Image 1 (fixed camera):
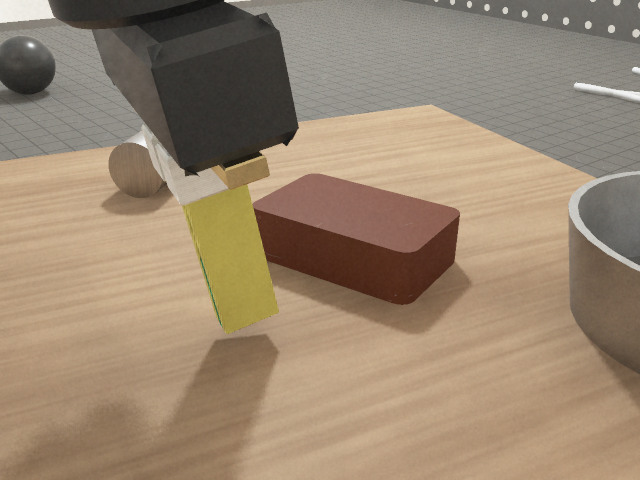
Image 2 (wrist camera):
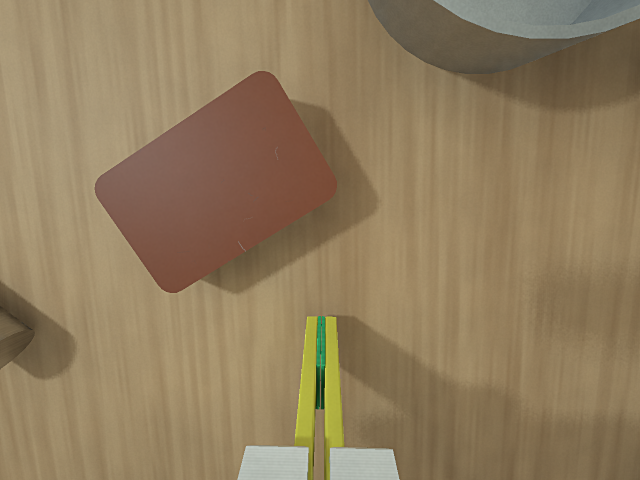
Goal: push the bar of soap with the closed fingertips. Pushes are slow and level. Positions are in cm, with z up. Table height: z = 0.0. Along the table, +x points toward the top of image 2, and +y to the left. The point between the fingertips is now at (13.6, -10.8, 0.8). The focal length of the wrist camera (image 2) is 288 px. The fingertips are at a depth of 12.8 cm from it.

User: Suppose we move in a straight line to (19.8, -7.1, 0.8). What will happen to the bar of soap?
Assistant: It slides along with almost no turn.
